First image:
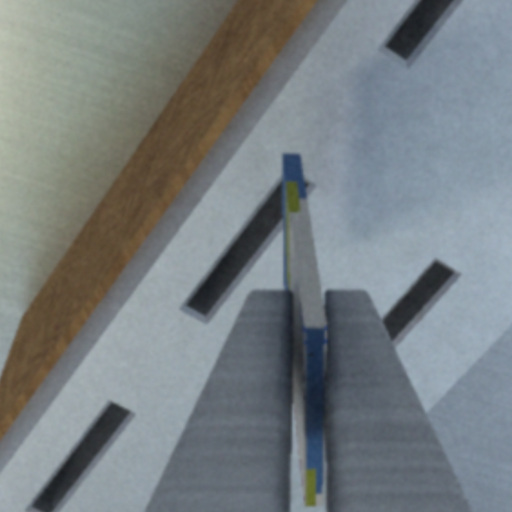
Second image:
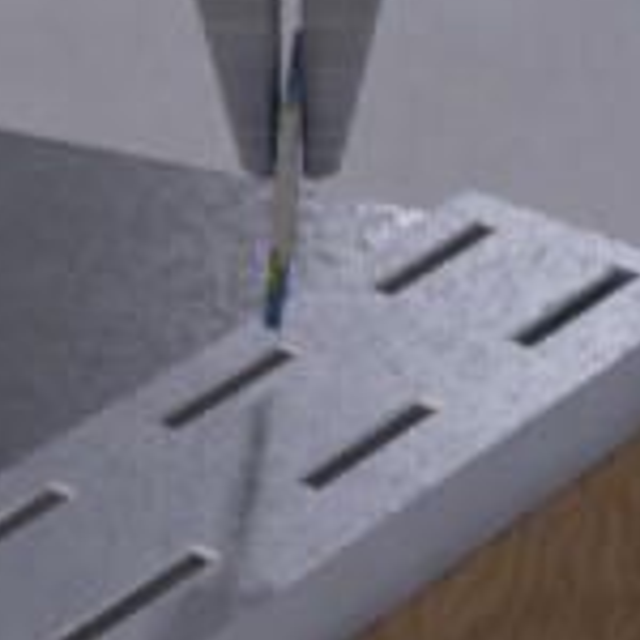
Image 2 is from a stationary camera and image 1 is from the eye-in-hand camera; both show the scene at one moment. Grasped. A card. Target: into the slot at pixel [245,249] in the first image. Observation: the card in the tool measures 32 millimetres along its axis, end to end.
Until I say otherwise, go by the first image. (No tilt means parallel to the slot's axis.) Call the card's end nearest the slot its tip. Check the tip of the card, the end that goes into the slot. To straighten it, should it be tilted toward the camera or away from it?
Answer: Away from it
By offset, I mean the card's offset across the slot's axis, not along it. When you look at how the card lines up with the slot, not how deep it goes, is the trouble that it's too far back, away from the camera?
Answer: No
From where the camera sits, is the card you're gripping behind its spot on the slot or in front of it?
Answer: In front
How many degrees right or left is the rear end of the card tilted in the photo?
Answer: 5° right.
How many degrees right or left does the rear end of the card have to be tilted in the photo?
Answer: 5° left.
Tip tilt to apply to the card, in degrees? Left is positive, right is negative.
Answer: -5°
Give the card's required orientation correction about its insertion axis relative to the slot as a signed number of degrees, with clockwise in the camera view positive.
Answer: 35°
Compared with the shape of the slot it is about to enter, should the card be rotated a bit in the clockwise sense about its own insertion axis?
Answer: Yes
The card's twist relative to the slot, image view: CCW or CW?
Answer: CCW
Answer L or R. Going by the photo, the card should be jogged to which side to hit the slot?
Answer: L
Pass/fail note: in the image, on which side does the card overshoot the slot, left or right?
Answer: Right
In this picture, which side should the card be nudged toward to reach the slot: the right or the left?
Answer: It should be nudged toward the left.
